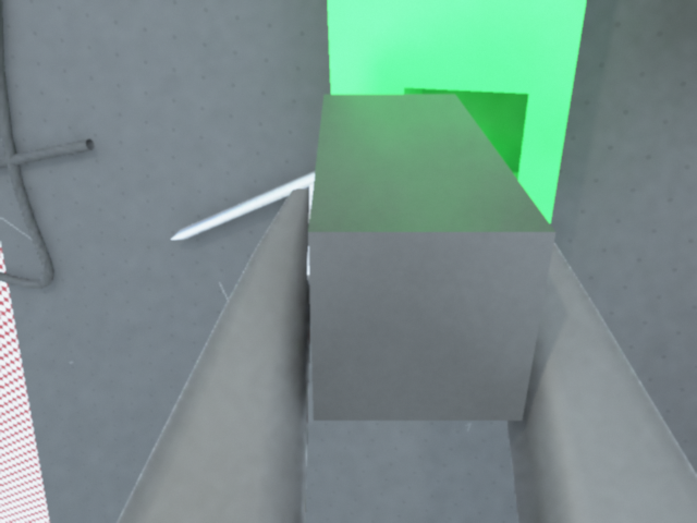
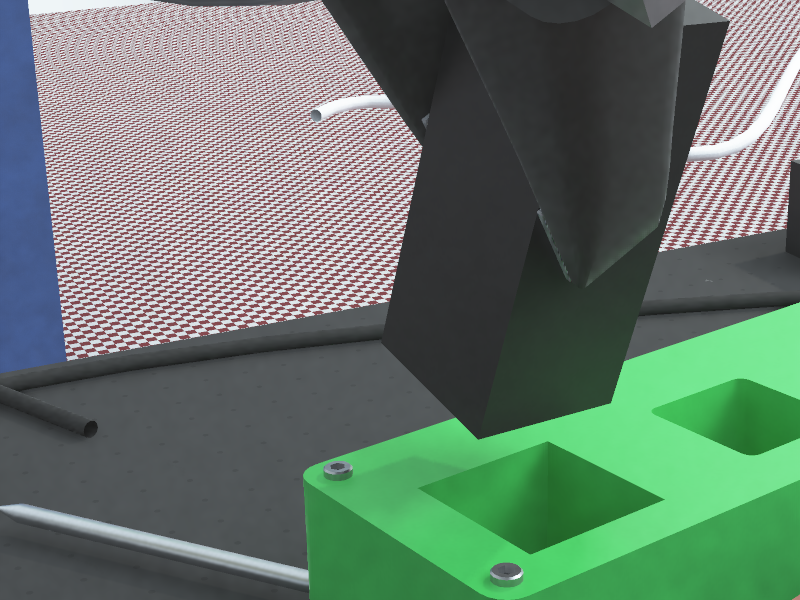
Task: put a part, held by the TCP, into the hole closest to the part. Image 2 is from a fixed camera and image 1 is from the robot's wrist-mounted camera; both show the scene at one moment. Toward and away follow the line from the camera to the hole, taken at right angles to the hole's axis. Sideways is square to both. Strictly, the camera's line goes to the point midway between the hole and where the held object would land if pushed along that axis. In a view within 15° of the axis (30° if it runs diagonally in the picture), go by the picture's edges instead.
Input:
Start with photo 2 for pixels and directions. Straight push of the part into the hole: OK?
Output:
Not yet. Swing the part's back end 13° left and 11° away from the camera, pivoting on its tip. Move the part 7.1 mm right and 12.6 mm toward the camera. Then slide it straight in.
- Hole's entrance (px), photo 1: (460, 149)
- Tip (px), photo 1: (387, 157)
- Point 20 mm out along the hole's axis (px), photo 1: (449, 182)
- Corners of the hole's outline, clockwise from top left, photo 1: (403, 87), (529, 93), (514, 208), (401, 197)
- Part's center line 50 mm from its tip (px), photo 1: (410, 267)
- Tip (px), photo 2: (495, 372)
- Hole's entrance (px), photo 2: (539, 493)
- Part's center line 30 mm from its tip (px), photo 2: (536, 214)
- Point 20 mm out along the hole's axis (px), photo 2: (540, 377)
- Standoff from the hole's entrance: 15.5 mm
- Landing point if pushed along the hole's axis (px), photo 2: (495, 458)
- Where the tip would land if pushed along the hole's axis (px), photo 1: (401, 134)
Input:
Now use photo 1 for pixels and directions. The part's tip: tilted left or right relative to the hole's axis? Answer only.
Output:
Left
